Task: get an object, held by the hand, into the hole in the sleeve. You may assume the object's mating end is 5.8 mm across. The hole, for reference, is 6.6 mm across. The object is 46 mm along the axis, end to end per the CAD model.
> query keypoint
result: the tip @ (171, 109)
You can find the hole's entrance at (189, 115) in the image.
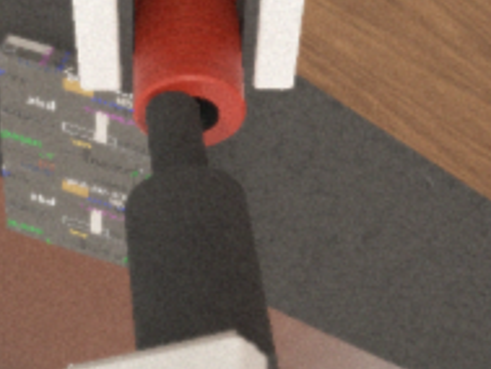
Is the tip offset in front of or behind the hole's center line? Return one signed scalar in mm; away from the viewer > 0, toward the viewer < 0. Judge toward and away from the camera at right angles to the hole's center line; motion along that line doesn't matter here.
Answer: -2

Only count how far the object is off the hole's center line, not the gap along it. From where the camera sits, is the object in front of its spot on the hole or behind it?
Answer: in front

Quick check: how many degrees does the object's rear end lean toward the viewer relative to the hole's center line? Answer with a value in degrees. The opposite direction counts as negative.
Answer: 6

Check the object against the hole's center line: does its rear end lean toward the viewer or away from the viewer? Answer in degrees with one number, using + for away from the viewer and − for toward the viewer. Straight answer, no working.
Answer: -6
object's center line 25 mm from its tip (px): (198, 300)
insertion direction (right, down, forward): [0.00, -0.73, 0.68]
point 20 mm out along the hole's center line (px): (194, 274)

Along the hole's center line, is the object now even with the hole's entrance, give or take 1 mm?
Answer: yes
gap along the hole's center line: 1 mm
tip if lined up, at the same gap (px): (189, 119)
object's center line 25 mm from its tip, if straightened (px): (174, 315)
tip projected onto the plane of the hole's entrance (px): (171, 105)
